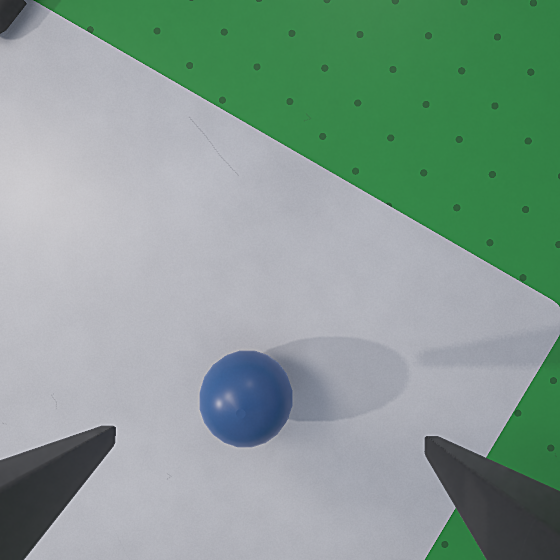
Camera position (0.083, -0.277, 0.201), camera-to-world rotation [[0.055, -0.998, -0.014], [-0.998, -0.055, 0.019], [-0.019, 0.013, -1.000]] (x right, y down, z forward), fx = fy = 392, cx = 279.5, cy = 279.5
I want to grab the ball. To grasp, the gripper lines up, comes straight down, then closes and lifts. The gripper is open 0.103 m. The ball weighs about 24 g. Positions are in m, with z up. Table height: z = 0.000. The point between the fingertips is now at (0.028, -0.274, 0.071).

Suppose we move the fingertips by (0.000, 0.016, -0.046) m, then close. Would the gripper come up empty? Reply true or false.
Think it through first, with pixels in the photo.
Open fingertips: (124, 391) and (352, 398)
Their height above the table: 0.025 m
Way in: clear.
The fingers overlap it by 0.017 m from their tips.
Width at the pads: 0.041 m
Once gripped, the pads press on it about 10° from head-on.
Weight: about 24 g
Center of mass: (246, 397), 0.002 m horizontally from the middle of where it's gripped
The pads can hold that.
Answer: false
